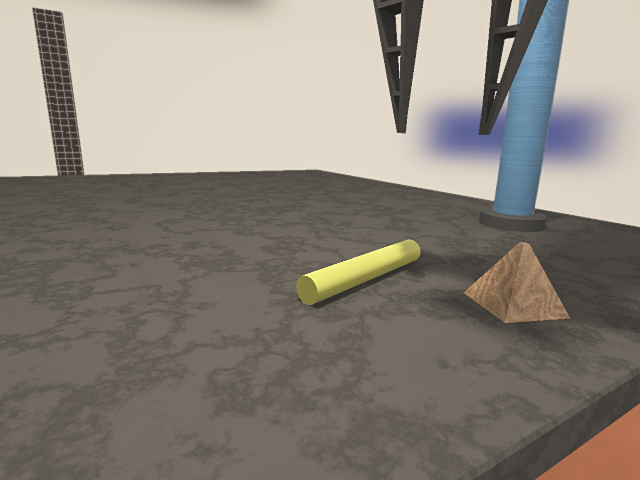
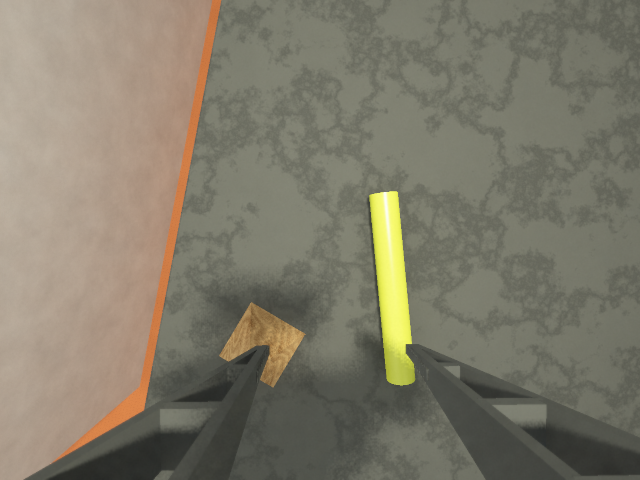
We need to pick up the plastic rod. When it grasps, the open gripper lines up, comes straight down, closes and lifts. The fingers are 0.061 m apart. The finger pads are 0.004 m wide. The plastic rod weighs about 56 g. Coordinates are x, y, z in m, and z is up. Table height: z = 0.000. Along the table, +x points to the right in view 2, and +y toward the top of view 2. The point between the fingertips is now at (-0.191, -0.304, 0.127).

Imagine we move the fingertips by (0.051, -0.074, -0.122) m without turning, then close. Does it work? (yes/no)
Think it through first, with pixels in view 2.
Open fingertips: (352, 384) and (424, 383)
Their height above the table: 0.005 m
Way in: clear.
Between the pads: nothing. They close 0.005 m to the side of it.
Answer: no
